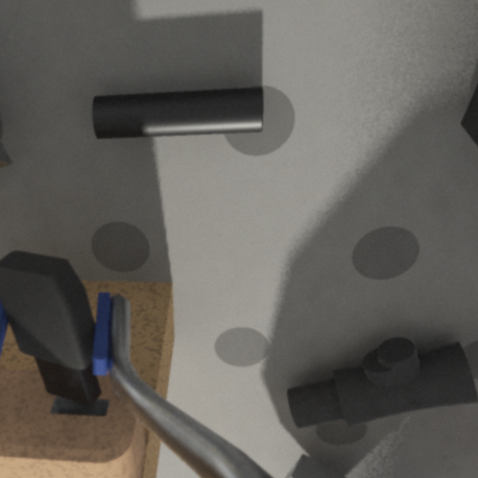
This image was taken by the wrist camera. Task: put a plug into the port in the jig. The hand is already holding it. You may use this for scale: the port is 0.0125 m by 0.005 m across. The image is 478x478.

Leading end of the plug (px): x=74, y=393
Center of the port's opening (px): x=80, y=406
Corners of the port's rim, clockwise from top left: x=55, y=396, x=110, y=399, x=106, y=416, x=49, y=413
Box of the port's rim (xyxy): [49, 396, 110, 416]
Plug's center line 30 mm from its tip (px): x=36, y=277
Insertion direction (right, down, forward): [0.07, 0.77, 0.63]
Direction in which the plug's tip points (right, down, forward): [0.17, 0.79, 0.59]
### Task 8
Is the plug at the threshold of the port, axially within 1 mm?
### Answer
No
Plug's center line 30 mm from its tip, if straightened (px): x=51, y=279
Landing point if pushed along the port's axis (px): x=76, y=404
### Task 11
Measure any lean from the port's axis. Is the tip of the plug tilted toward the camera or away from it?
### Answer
toward
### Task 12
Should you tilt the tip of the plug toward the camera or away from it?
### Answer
away
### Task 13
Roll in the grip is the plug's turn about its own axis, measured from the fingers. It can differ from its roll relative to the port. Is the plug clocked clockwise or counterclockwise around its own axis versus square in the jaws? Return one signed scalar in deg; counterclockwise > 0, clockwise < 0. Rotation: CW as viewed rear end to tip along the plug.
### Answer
-31.0
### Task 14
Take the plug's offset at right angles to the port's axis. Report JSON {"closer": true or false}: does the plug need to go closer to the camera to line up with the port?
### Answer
{"closer": true}
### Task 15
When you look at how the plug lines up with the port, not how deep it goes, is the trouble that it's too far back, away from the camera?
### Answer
Yes
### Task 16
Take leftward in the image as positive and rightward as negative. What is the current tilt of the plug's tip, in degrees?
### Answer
-5.1°
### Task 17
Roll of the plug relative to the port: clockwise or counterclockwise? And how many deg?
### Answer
Clockwise, 22.8°
